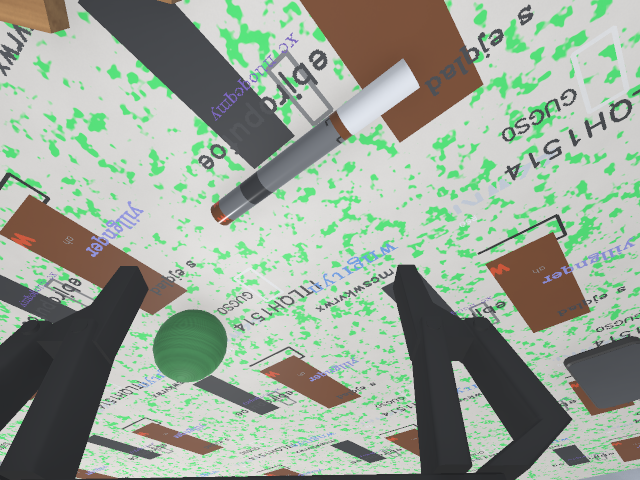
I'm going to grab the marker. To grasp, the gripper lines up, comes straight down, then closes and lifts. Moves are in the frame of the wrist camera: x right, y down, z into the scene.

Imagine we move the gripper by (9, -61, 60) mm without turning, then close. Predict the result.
It slips out of the fingers as they lift.

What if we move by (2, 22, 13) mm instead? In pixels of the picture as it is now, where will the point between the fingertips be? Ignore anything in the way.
(279, 326)

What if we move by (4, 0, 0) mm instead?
(281, 277)

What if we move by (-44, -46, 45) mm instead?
(199, 180)

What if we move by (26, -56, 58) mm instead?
(332, 166)

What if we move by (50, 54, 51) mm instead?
(376, 366)

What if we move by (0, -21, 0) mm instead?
(270, 224)

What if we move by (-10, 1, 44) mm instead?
(263, 270)
